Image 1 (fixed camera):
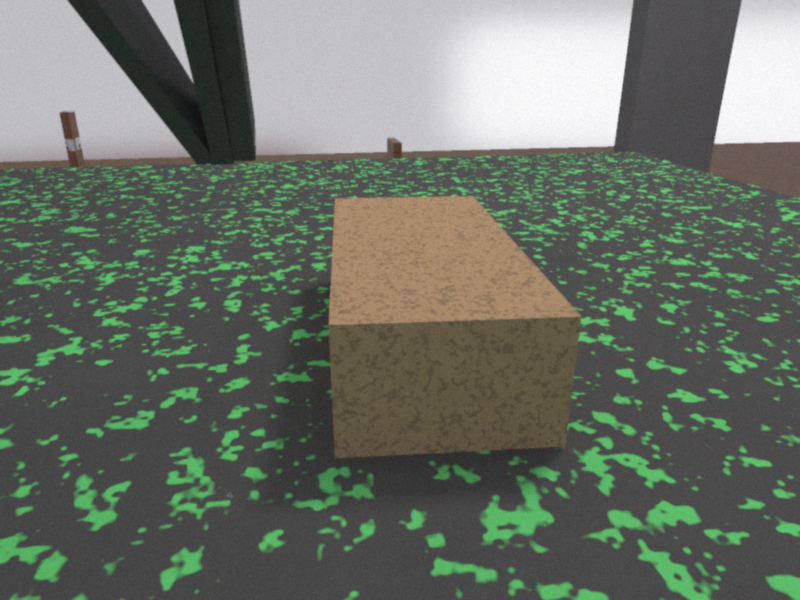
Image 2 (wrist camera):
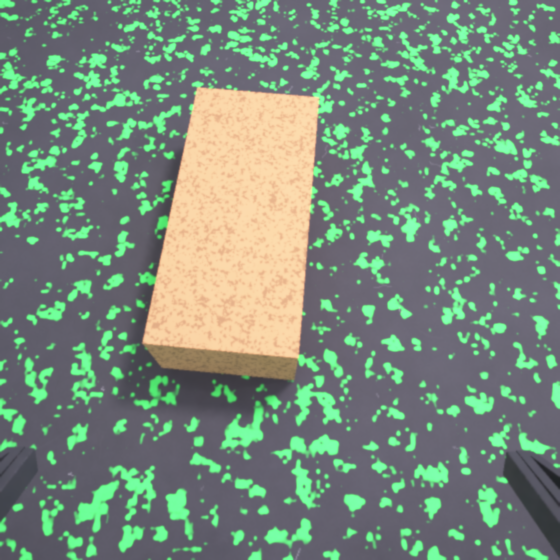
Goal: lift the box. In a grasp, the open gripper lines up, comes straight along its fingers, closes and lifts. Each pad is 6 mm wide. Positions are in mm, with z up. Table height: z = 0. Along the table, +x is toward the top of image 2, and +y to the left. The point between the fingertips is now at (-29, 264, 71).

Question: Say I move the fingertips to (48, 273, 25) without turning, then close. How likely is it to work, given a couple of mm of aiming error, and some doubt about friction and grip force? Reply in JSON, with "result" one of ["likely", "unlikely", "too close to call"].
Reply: {"result": "likely"}

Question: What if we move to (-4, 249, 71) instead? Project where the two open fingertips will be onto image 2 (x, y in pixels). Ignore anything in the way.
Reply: (121, 350) and (546, 355)

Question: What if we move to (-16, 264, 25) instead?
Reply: (108, 427) and (433, 430)

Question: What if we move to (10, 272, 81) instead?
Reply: (16, 279) and (455, 284)
